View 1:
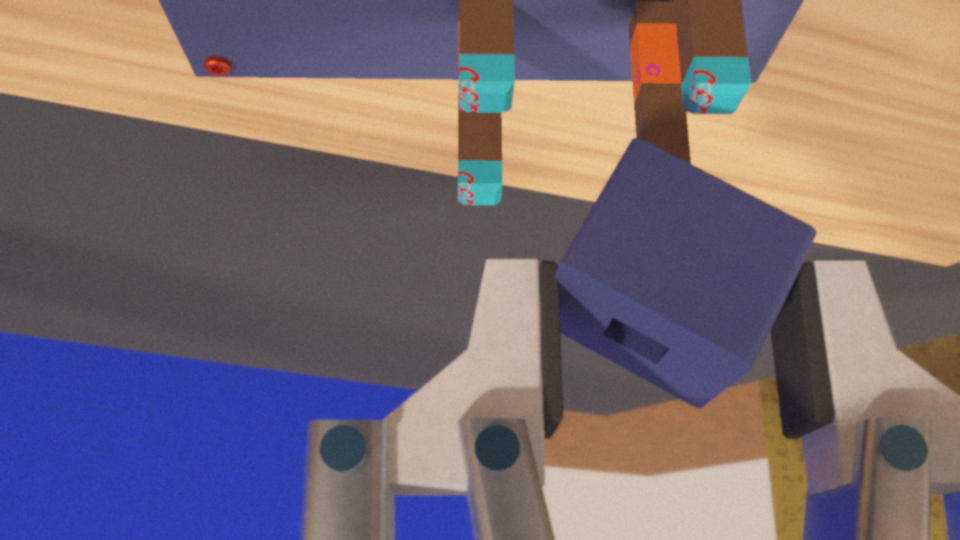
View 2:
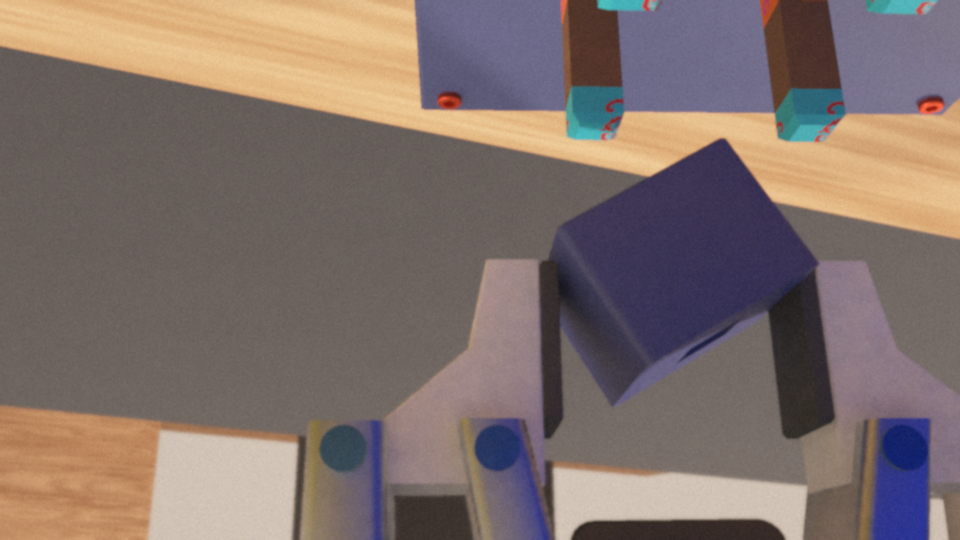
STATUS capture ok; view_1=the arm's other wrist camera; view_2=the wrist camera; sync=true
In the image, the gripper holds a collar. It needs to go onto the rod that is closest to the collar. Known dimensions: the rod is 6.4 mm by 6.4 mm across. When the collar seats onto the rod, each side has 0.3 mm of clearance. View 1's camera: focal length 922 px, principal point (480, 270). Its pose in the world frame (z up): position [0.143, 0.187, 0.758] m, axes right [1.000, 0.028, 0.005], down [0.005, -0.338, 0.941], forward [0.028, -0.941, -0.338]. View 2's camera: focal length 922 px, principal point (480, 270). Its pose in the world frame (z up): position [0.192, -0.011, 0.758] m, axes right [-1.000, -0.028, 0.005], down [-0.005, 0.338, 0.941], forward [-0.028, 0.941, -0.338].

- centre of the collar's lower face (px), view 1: (700, 220)
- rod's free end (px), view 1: (717, 105)
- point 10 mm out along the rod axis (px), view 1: (725, 181)
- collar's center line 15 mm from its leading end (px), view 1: (643, 326)
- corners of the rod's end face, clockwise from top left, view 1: (703, 95), (741, 95), (730, 114), (694, 114)
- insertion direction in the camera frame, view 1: [-0.01, -0.94, 0.34]
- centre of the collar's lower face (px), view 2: (624, 219)
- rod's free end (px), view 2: (595, 131)
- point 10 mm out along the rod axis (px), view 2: (598, 204)
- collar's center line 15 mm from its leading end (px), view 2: (698, 325)
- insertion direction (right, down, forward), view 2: [-0.01, -0.94, 0.34]
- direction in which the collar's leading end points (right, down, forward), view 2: [-0.51, -0.82, 0.28]
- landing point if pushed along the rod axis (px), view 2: (618, 118)
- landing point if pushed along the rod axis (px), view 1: (690, 119)

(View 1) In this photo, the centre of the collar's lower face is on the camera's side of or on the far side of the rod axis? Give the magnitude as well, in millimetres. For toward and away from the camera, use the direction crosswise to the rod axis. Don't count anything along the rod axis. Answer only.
far side, 3 mm

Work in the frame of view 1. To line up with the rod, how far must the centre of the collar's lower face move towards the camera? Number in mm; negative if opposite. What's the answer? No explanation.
3

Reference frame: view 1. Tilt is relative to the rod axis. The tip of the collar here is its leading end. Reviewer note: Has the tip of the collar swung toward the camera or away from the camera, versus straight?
The tip has swung 10° away from the camera.

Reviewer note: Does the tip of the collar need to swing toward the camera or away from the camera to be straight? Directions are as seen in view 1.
The tip needs to swing 10° toward the camera.

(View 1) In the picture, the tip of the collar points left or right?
right

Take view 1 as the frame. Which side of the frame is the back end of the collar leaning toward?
Left

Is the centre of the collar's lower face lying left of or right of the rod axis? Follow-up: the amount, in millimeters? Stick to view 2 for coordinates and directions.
right, 3 mm

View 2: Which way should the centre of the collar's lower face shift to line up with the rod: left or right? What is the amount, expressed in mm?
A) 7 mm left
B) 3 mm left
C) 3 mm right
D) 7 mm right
B
